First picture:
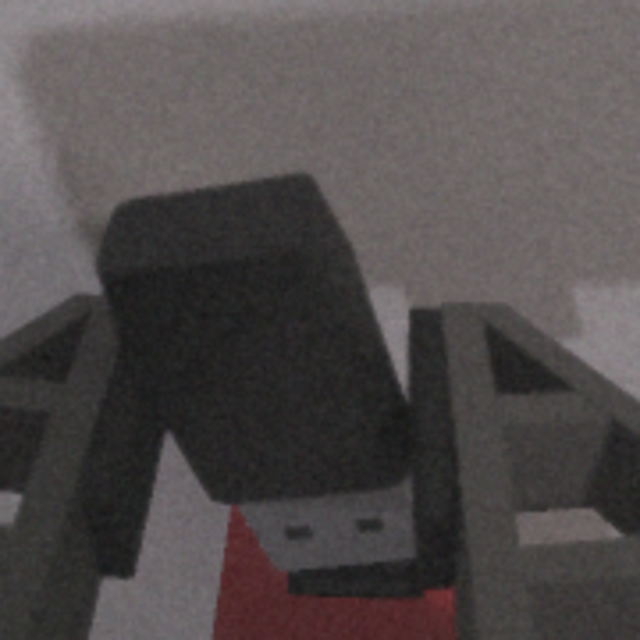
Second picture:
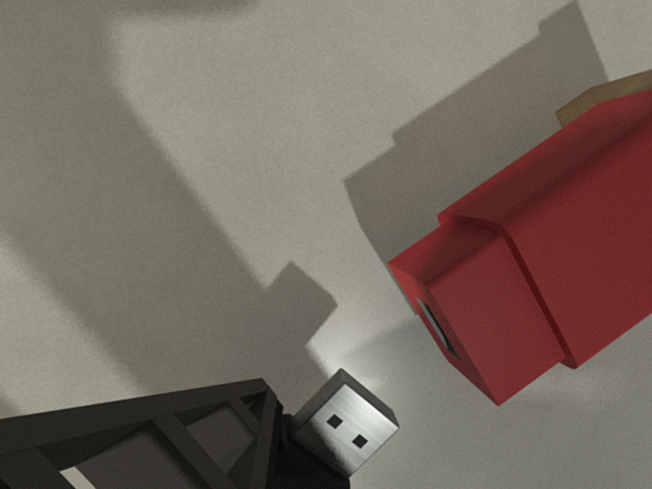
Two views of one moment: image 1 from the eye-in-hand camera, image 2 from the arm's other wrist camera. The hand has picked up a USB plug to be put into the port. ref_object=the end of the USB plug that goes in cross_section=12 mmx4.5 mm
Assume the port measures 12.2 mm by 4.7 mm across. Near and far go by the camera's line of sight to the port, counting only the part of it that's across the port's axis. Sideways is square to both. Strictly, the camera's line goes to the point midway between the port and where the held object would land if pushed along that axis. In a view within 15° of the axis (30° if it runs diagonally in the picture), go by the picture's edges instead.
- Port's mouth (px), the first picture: [356, 576]
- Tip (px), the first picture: [353, 542]
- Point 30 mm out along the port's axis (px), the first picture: [356, 401]
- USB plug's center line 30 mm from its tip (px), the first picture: [229, 280]
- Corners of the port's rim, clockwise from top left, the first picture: [290, 551], [424, 555], [424, 599], [286, 594]
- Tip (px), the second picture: [370, 396]
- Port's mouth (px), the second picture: [438, 329]
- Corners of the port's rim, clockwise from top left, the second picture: [415, 296], [427, 305], [462, 362], [447, 350]
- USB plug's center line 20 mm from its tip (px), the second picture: [284, 483]
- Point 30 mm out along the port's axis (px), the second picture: [290, 434]
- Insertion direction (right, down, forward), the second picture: [0.83, -0.56, 0.05]
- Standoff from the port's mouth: 15.5 mm
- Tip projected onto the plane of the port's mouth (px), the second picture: [451, 339]
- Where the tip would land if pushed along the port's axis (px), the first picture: [354, 615]

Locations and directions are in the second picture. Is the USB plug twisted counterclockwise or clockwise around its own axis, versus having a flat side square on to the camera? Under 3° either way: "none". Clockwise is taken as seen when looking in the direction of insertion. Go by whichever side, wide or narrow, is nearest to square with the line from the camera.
Clockwise

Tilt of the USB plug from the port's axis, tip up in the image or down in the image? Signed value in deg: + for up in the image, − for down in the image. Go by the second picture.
9

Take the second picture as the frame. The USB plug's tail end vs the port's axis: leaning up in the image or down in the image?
Down

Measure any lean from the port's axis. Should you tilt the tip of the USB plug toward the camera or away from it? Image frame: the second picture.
away

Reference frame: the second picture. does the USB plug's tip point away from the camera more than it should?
no

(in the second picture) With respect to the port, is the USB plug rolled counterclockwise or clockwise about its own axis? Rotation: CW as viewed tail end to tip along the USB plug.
Counterclockwise

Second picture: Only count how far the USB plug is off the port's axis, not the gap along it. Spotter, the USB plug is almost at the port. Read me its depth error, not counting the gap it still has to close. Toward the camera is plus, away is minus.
+3.5 mm

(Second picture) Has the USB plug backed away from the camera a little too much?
No

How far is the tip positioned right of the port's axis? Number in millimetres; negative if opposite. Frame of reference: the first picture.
-0.2

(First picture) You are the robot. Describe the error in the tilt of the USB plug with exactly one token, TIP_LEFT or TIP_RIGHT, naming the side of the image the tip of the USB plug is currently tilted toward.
TIP_RIGHT

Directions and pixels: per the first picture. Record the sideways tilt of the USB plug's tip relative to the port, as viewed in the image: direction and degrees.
Right, 14°
